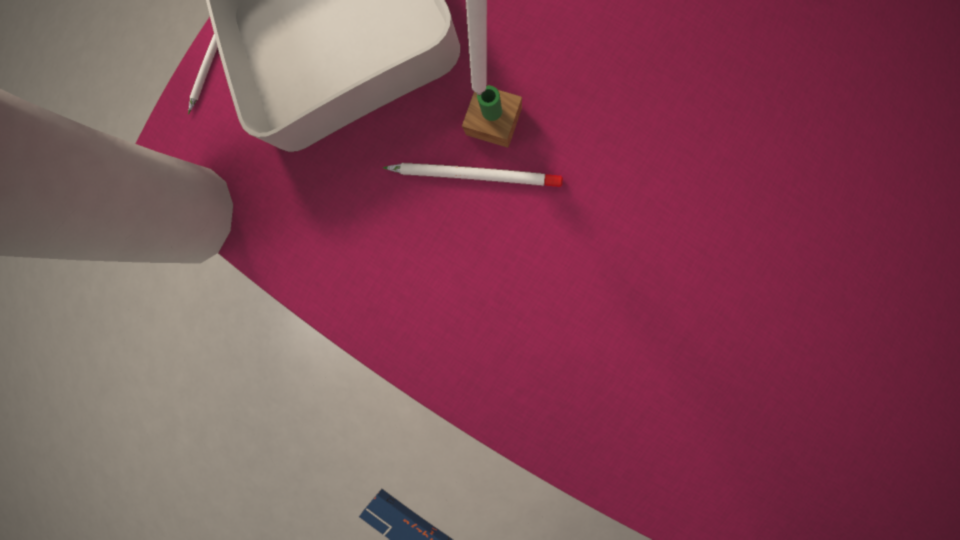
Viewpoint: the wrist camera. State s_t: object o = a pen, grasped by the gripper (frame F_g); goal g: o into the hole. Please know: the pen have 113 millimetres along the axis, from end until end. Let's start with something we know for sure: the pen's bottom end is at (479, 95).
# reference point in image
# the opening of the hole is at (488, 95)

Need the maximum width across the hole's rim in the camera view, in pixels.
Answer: 15 px

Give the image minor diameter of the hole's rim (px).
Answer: 14 px

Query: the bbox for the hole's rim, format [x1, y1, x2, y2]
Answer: [480, 89, 495, 102]

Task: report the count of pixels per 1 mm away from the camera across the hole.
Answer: 1.7

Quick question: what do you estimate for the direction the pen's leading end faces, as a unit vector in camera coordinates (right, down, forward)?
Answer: [0.01, 0.01, 1.00]

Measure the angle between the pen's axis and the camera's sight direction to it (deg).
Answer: 22°

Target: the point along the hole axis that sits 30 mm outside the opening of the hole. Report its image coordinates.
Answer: (483, 74)

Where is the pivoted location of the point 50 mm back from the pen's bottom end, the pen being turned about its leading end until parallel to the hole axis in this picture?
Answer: (467, 55)

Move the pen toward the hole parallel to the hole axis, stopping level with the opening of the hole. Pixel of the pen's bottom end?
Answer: (481, 102)

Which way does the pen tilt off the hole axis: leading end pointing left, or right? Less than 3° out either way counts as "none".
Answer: left

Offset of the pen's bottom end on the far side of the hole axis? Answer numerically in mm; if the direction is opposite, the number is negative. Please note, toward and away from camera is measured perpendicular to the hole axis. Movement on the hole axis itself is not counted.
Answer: -3.0

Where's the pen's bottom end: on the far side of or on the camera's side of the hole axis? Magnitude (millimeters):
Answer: camera's side, 3.0 mm

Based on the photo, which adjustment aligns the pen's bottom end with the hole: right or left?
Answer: right
